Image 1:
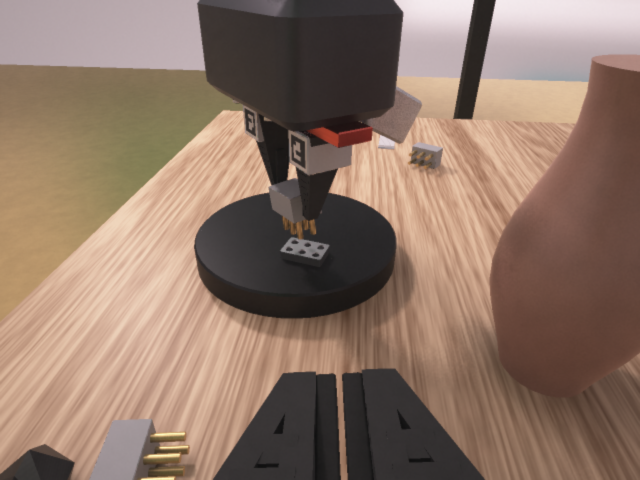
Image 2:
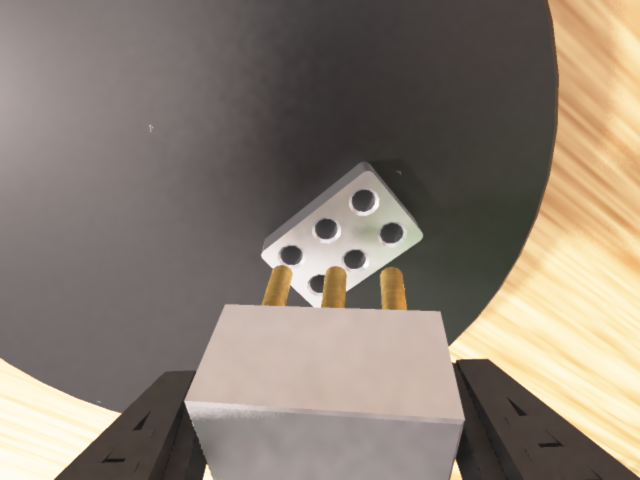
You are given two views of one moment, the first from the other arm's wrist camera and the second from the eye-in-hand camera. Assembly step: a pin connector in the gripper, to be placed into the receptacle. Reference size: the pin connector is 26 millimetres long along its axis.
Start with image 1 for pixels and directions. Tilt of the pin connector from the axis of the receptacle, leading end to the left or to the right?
right
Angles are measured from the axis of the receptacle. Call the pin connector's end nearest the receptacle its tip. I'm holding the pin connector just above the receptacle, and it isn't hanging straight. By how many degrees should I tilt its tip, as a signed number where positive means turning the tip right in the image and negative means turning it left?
-7.6°
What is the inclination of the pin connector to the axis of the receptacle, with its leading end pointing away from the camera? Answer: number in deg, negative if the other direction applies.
-3.7
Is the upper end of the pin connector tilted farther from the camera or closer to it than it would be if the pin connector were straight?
farther
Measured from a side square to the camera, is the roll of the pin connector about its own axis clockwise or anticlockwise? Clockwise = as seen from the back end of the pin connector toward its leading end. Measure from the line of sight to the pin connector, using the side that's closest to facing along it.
anticlockwise
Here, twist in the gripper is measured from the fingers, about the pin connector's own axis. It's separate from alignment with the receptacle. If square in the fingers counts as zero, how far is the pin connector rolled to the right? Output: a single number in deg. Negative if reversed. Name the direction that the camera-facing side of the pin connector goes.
0.3
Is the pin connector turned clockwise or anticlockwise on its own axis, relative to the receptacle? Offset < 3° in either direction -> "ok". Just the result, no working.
clockwise
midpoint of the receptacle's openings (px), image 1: [305, 248]
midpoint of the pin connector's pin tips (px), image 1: [299, 230]
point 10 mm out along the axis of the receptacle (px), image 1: [304, 232]
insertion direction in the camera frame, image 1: [-0.01, 0.85, 0.53]
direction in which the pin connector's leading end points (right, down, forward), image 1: [0.12, 0.87, 0.47]
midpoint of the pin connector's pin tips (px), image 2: [336, 295]
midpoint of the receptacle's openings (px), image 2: [341, 246]
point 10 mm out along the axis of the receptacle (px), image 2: [345, 277]
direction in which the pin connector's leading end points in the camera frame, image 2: [0.12, -0.54, 0.83]
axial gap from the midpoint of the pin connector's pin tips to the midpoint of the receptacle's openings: 11.3 mm
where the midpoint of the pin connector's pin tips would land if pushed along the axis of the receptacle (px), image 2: [332, 258]
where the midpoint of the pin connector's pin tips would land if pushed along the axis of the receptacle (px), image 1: [300, 247]
